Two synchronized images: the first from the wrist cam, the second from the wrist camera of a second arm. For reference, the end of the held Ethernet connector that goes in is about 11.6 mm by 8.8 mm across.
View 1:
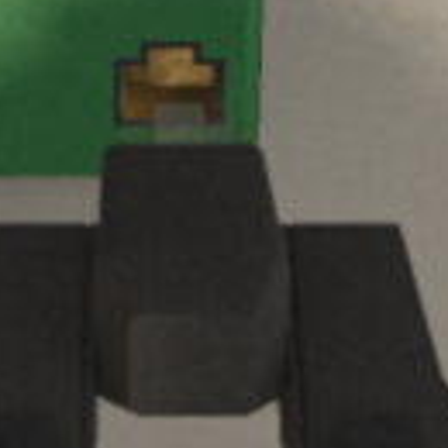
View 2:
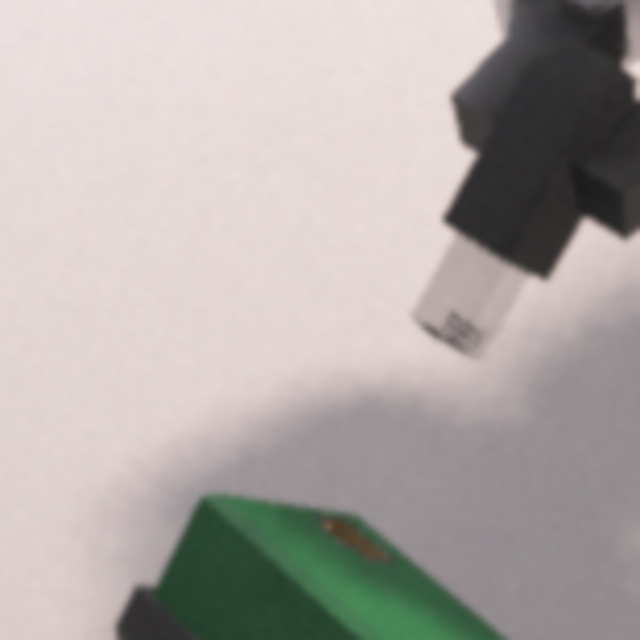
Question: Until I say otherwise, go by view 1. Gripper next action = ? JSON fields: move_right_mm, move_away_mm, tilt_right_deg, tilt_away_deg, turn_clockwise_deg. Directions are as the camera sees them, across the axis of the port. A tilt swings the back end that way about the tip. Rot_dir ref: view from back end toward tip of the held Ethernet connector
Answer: {"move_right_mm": -0.5, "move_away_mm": 5.8, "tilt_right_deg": 0, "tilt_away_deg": 0, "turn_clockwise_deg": 0}
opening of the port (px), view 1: (170, 92)
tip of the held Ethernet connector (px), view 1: (178, 151)
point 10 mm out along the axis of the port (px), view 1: (171, 118)
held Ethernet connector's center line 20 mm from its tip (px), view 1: (183, 228)
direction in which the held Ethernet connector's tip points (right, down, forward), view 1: [0.00, -0.39, 0.92]
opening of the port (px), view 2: (356, 538)
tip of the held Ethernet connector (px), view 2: (445, 339)
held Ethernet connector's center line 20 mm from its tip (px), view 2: (510, 222)
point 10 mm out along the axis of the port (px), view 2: (384, 488)
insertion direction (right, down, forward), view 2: [-0.47, 0.81, 0.36]
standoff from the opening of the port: 36.9 mm
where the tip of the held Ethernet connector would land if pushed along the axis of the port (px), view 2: (335, 535)
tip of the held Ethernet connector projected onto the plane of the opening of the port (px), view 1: (170, 49)
